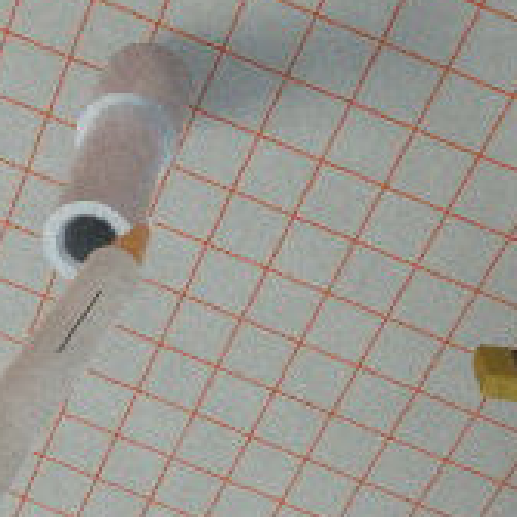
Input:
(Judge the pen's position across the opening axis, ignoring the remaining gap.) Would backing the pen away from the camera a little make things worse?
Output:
No

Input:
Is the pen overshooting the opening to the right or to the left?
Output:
right

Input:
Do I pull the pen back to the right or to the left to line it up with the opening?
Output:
left

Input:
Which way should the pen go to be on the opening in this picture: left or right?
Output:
left

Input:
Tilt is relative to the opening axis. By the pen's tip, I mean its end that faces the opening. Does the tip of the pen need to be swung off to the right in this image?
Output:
No.

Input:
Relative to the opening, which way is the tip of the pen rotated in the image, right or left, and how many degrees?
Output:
Right, 9.4 degrees
